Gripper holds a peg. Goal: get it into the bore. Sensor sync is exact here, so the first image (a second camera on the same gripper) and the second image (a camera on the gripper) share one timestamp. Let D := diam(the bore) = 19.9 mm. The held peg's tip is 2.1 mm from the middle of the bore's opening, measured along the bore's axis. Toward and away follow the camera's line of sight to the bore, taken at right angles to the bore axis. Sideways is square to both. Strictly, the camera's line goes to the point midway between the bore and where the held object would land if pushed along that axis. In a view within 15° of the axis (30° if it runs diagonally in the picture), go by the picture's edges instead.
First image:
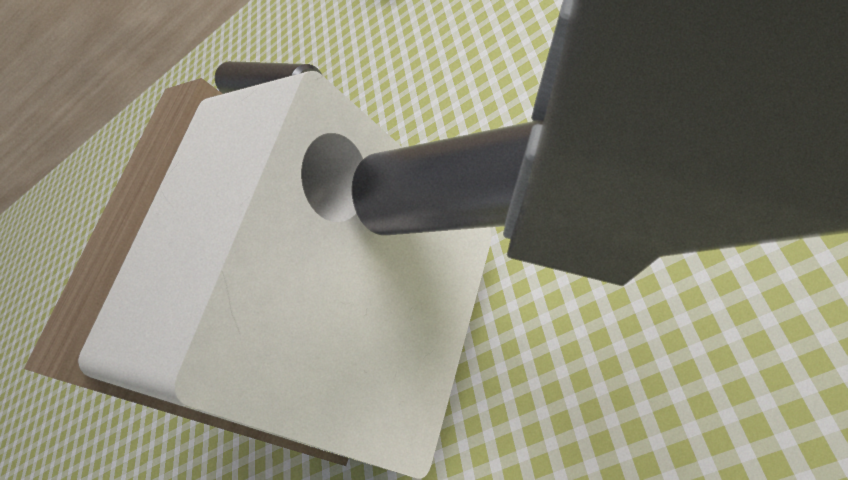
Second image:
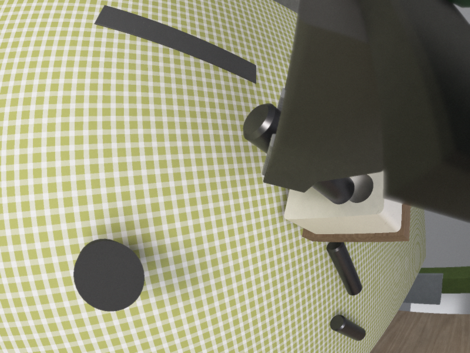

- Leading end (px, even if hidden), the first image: (376, 195)
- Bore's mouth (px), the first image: (336, 177)
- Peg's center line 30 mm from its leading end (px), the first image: (479, 180)
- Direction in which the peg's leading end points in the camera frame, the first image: [-0.74, 0.05, 0.67]
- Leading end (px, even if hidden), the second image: (342, 191)
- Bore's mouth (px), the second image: (359, 188)
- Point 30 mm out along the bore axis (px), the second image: (335, 165)
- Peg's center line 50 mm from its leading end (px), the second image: (298, 153)
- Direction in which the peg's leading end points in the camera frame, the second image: [0.75, 0.42, 0.52]
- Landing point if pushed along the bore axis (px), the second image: (343, 192)
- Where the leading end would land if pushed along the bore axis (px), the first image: (370, 195)

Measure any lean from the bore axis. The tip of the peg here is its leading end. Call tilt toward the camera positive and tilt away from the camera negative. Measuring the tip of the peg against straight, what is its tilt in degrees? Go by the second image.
-3°

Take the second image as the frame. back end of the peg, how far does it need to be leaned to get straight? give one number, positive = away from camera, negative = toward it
+3°

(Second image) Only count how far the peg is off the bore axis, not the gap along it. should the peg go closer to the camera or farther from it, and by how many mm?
closer to the camera, 7 mm

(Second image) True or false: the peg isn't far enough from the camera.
False

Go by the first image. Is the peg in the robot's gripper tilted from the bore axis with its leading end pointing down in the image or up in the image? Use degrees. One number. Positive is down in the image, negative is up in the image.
3
